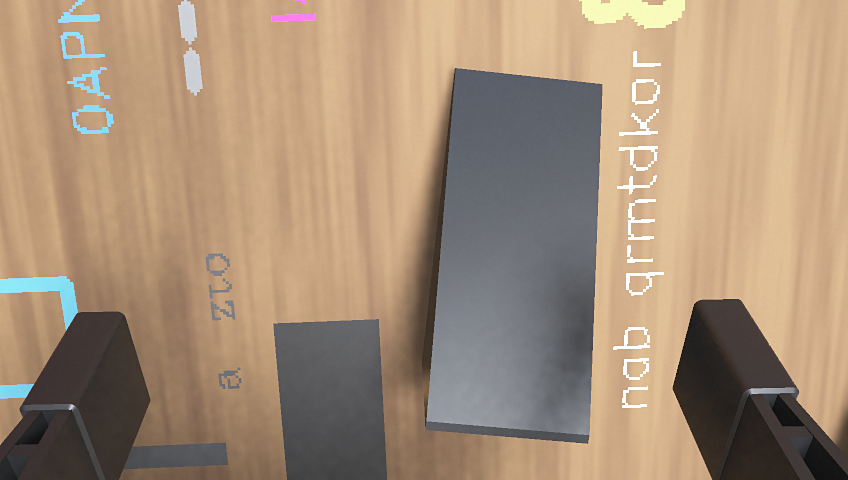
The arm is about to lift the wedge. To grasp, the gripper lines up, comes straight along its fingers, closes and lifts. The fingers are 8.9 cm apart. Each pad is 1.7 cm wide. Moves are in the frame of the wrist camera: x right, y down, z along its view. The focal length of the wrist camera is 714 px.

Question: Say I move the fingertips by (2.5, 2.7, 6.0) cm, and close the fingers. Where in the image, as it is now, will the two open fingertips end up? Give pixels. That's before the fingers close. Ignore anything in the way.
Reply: (336, 428) and (695, 419)

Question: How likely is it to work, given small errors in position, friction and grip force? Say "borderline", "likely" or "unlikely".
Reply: unlikely

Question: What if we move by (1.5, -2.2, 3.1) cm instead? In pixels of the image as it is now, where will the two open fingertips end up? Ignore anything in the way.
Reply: (272, 227) and (699, 219)
